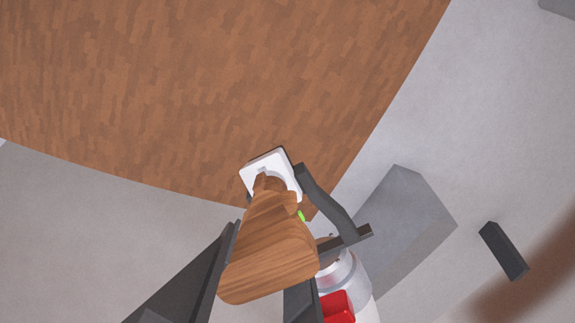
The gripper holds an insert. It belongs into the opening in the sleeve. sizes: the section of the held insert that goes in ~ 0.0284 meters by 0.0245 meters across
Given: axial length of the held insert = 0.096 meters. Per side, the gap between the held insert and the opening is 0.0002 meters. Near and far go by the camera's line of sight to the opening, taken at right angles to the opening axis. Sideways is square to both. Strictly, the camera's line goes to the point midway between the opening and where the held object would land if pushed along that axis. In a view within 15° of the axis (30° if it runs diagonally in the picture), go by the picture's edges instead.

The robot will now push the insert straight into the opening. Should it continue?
Not yet. Tilt the insert's rear end 6 degrees left and 3 degrees closer to the camera, pivoting on its leading end. Move the insert 1.9 mm left and 1.8 mm farther from the camera. Then slide it straight in.
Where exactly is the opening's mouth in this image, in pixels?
(270, 186)
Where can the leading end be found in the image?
(271, 190)
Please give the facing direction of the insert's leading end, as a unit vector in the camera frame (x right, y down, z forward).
[-0.01, -0.29, 0.96]
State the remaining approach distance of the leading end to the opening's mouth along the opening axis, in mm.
Hard to tell at this size: roughly 0 to 21 mm. A closer look would help.
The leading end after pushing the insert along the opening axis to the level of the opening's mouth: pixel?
(273, 184)
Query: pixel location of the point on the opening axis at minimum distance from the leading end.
(267, 191)
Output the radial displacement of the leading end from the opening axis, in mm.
2.7
